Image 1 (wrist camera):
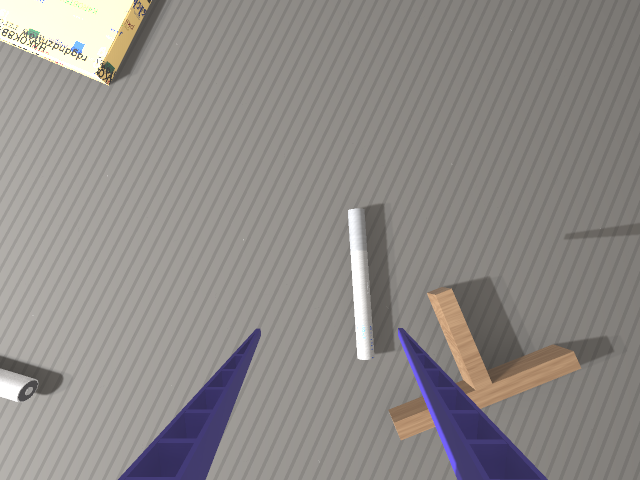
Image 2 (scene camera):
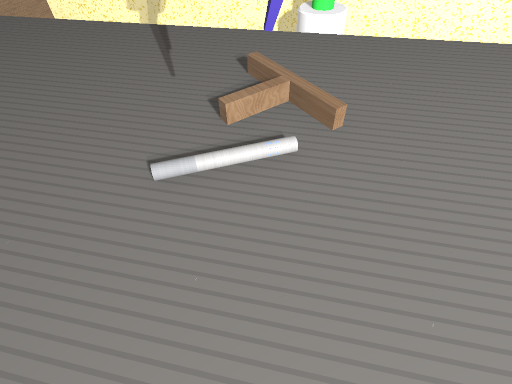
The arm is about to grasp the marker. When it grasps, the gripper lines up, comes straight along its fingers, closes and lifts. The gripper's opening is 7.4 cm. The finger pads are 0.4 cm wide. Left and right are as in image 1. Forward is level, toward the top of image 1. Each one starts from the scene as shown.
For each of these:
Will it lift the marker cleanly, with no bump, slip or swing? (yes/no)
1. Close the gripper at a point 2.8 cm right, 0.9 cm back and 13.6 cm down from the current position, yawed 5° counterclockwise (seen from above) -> yes
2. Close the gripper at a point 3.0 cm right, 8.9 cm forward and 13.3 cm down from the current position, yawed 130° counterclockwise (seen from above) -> no
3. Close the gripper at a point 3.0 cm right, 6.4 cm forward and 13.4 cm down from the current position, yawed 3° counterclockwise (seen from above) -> yes
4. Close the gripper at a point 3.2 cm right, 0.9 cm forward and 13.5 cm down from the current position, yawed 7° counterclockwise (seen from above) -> yes
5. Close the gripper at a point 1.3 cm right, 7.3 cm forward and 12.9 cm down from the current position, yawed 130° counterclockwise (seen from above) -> no
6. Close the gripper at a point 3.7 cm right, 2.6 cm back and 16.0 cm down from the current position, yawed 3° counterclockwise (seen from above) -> no
